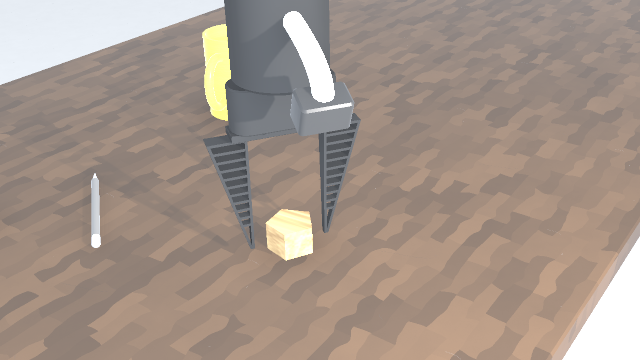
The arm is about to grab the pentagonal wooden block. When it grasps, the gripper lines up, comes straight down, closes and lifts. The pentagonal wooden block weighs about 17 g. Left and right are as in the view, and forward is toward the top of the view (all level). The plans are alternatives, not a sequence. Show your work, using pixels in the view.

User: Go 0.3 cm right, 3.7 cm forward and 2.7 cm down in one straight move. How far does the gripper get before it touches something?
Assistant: Path of the gripper's tip: (289, 239) to (295, 240)
Height above the table: 1.5 cm to -1.2 cm
After 2.7 cm, a finger hits the table at (260, 248).
Answer: About 2.7 cm

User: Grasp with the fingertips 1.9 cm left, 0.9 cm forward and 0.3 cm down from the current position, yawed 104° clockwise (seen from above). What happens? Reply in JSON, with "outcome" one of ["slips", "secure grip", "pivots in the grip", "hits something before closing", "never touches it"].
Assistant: Open fingertips: (267, 216) and (269, 257)
Their height above the table: 1.3 cm
Way in: clear.
The fingers overlap it by 1.3 cm from their tips.
They meet a corner or a slope.
That's too steep for friction to hold.
Answer: {"outcome": "slips"}

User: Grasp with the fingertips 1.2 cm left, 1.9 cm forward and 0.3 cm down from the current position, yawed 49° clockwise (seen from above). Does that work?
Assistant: Open fingertips: (247, 220) and (306, 239)
Their height above the table: 1.2 cm
Way in: a finger hits the pentagonal wooden block at (307, 224).
Answer: No.

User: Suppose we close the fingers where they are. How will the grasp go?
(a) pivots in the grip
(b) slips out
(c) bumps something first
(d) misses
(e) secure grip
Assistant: Open fingertips: (254, 246) and (323, 231)
Their height above the table: 1.5 cm
Way in: clear.
The fingers overlap it by 1.0 cm from their tips.
Width at the pads: 2.9 cm
Once gripped, the pads press on it about 20° from head-on.
Weight: about 17 g
Center of mass: (291, 233), 1.0 cm horizontally from the middle of where it's gripped
The pads can hold that.
Answer: e

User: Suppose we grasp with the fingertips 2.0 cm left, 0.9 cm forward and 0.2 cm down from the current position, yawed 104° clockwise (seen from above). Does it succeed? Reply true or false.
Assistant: Open fingertips: (265, 216) and (267, 256)
Their height above the table: 1.3 cm
Way in: clear.
The fingers overlap it by 1.3 cm from their tips.
They only catch its edge, so the first finger pushes it aside.
Answer: false

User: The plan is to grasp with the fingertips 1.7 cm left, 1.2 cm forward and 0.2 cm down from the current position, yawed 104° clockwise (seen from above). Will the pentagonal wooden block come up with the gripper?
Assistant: Open fingertips: (268, 214) and (270, 254)
Their height above the table: 1.3 cm
Way in: clear.
The fingers overlap it by 1.3 cm from their tips.
They only catch its edge, so the first finger pushes it aside.
Answer: No.

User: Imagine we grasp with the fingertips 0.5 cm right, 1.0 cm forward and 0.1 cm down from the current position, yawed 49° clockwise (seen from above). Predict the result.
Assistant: Open fingertips: (265, 223) and (326, 242)
Their height above the table: 1.5 cm
Way in: clear.
The fingers overlap it by 1.1 cm from their tips.
Width at the pads: 3.7 cm
Once gripped, the pads press on it head-on.
Weight: about 17 g
Center of mass: (291, 233), 0.2 cm horizontally from the middle of where it's gripped
The pads can hold that.
Answer: It's held firmly, and lifts cleanly.

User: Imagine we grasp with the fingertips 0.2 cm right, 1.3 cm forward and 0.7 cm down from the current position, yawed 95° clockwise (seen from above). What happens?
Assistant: Open fingertips: (284, 218) and (300, 257)
Their height above the table: 0.9 cm
Way in: clear.
The fingers overlap it by 1.7 cm from their tips.
Width at the pads: 3.7 cm
Once gripped, the pads press on it about 20° from head-on.
Weight: about 17 g
Center of mass: (291, 233), 0.1 cm horizontally from the middle of where it's gripped
The pads can hold that.
Answer: It's held firmly, and lifts cleanly.
